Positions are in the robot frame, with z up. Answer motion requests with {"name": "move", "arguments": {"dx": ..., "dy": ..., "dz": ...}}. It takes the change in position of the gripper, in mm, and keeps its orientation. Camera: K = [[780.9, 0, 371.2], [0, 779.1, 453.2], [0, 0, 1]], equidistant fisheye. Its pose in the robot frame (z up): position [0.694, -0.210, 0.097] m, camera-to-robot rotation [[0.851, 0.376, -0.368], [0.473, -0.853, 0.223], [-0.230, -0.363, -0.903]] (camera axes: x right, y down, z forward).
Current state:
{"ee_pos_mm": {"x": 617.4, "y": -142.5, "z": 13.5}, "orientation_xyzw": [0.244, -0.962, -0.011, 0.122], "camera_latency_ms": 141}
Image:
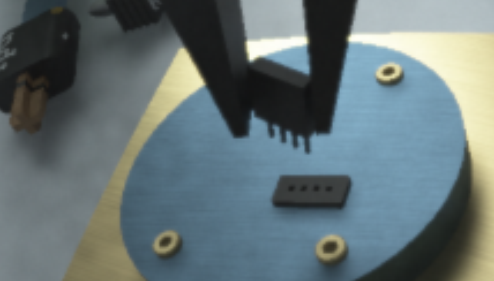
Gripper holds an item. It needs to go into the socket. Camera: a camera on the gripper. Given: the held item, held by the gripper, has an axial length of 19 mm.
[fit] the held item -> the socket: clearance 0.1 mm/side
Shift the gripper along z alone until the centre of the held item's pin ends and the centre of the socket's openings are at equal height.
{"name": "move", "arguments": {"dx": 0.0, "dy": 0.0, "dz": -12.3}}
